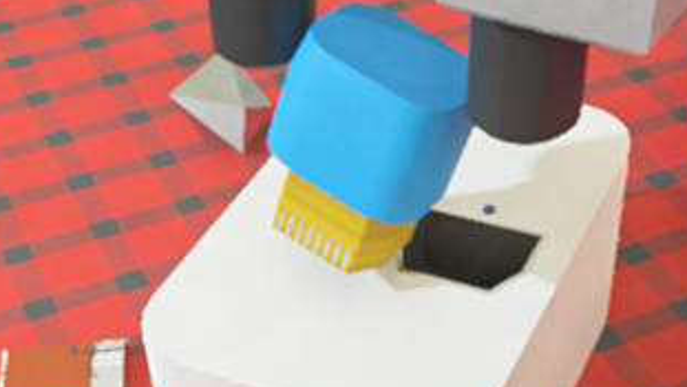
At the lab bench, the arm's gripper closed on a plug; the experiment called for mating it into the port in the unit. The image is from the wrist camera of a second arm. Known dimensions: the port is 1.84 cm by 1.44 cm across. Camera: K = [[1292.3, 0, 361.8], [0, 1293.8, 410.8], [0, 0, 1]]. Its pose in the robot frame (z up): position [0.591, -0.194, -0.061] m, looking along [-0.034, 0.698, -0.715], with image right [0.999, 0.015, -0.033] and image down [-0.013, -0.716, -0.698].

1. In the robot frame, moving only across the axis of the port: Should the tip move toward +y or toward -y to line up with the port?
+y
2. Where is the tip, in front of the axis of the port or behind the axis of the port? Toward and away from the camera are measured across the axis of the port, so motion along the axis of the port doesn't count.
In front
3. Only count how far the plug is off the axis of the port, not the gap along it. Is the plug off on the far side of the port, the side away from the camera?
No
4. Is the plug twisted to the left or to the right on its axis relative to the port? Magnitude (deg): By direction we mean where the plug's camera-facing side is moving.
Left, 5 degrees
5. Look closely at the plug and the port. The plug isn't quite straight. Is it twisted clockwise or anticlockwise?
clockwise
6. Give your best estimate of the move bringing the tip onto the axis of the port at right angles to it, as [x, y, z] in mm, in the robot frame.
[18.4, 1.4, 0.0]
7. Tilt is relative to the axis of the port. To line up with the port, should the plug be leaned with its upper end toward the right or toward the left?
Its upper end should be leaned toward the left.
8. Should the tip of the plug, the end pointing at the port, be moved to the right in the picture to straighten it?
Yes
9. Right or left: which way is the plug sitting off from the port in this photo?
left
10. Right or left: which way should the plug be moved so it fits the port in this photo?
right
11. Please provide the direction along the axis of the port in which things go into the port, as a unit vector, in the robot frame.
[0.00, 0.00, -1.00]
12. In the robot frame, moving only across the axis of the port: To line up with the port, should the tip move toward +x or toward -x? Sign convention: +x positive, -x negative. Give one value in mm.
18.4
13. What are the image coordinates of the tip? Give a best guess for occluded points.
[333, 231]
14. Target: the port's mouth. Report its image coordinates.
[464, 250]
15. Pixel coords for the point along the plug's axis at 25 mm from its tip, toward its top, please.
[389, 80]
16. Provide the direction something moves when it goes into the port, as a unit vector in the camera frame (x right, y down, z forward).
[0.03, 0.70, 0.72]
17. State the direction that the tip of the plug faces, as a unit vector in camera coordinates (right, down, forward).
[-0.30, 0.67, 0.68]
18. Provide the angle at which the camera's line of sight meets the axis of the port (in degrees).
51 degrees
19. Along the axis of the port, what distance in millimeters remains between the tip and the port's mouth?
4.9 mm
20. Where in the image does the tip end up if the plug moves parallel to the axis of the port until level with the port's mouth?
[335, 258]
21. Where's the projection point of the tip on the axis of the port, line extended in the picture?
[465, 222]
